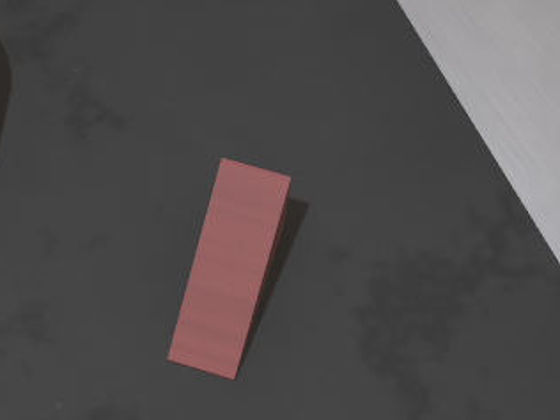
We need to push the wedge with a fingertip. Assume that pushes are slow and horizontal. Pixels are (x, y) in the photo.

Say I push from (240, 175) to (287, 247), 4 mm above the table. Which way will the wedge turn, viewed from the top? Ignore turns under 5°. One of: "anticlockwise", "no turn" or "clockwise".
clockwise
